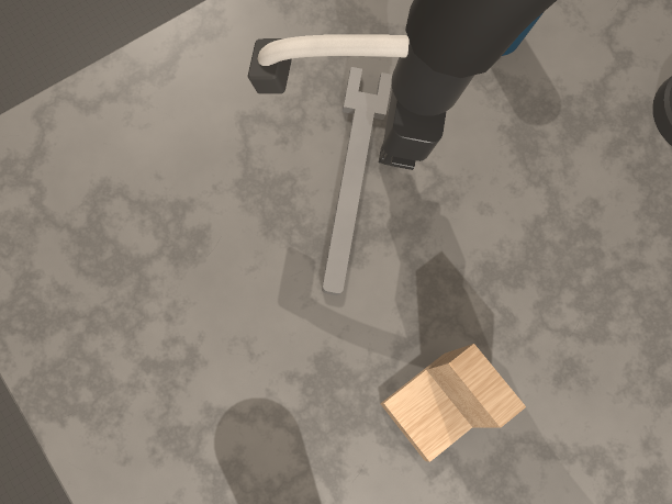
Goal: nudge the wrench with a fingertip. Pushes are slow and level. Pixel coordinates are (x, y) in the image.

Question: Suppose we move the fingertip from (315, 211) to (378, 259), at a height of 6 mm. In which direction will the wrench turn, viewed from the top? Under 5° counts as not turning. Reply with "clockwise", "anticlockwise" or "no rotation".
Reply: anticlockwise
